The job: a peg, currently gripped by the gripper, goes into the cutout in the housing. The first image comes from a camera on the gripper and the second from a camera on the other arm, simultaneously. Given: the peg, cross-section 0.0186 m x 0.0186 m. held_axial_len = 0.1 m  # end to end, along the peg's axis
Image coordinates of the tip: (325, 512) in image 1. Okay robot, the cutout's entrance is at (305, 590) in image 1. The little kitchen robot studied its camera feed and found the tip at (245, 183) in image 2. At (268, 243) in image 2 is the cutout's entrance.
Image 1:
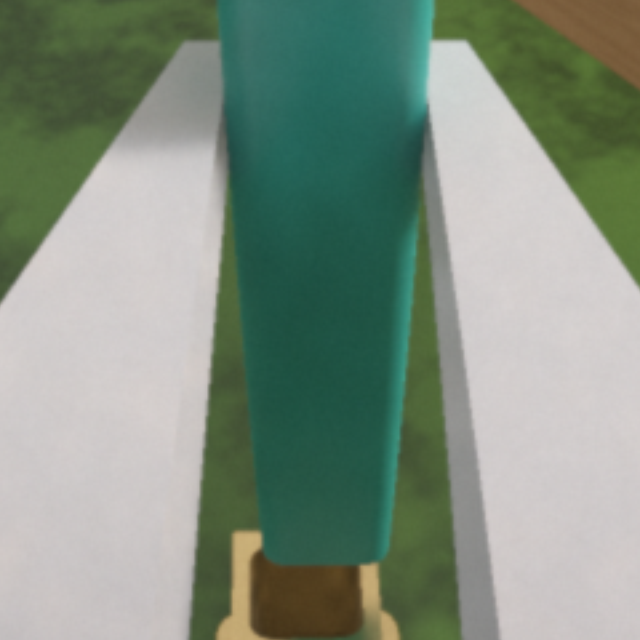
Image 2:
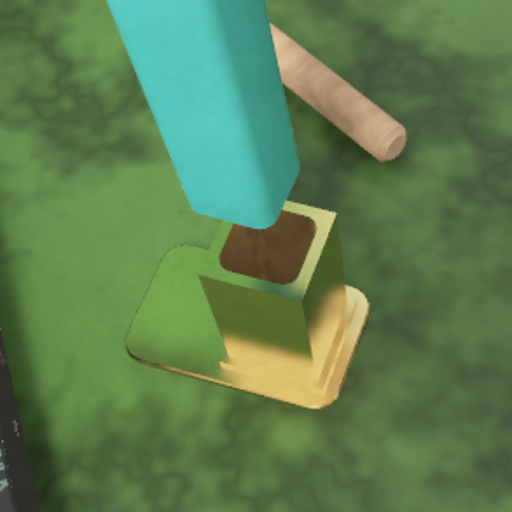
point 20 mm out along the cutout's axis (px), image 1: (301, 535)
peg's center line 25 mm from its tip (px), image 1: (325, 423)
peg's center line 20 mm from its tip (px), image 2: (223, 114)
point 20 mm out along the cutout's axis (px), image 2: (255, 188)
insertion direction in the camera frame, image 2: [0.00, 0.40, 0.92]
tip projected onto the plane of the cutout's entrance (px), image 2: (263, 257)
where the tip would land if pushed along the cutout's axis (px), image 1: (327, 588)
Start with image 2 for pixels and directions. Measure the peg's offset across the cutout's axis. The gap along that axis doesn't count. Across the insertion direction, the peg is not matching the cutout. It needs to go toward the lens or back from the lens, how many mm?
Back from the lens, 3 mm.
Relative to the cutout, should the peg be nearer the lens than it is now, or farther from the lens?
Farther
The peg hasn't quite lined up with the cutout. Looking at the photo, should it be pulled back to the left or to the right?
It should be pulled back to the right.
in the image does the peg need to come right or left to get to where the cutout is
right
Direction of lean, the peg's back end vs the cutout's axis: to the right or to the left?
left
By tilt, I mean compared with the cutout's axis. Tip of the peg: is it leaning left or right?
Right.
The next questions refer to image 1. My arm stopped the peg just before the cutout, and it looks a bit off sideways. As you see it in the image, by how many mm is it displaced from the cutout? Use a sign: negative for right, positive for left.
-4 mm
